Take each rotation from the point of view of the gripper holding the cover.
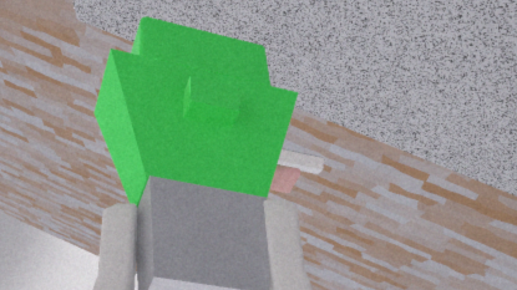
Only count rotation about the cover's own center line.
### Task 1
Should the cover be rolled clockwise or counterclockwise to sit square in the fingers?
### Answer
counterclockwise
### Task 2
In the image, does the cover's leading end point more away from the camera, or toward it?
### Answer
away
